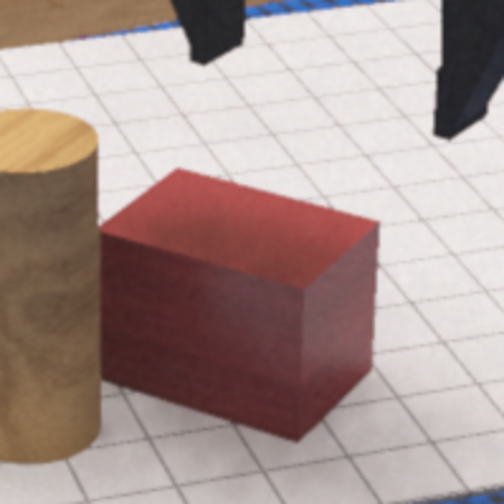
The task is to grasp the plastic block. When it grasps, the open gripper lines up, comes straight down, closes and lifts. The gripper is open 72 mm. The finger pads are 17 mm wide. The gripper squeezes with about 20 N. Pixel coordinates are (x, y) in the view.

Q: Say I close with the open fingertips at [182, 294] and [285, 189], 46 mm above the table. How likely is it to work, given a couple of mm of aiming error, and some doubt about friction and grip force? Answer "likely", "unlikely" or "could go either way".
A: likely
